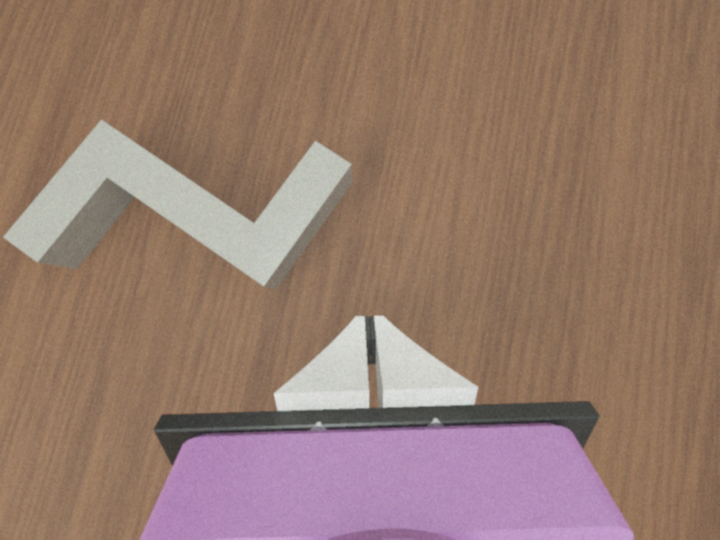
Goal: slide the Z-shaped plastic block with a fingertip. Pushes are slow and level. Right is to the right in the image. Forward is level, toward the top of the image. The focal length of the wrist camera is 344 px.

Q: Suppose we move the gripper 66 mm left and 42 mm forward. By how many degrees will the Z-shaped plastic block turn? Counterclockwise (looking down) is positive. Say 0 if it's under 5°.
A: 0

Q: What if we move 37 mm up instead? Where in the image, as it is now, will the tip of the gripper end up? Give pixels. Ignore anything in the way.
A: (372, 332)

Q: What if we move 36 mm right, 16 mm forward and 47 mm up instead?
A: (486, 280)

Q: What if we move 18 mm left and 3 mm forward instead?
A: (328, 321)
